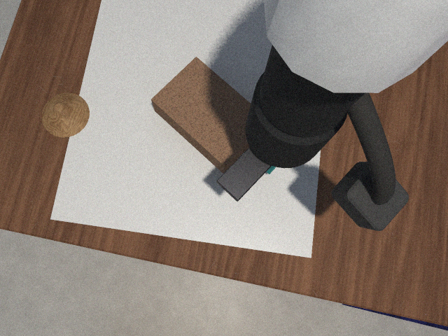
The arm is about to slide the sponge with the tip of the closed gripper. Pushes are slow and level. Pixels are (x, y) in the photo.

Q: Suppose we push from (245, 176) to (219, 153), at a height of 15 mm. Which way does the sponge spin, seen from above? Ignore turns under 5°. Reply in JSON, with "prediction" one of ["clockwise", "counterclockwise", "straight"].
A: {"prediction": "clockwise"}
